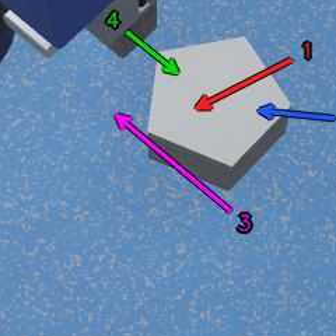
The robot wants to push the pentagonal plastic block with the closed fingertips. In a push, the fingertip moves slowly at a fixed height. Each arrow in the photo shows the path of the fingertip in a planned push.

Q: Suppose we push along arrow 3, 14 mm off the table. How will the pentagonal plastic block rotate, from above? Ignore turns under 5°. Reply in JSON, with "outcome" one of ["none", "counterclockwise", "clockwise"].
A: {"outcome": "clockwise"}
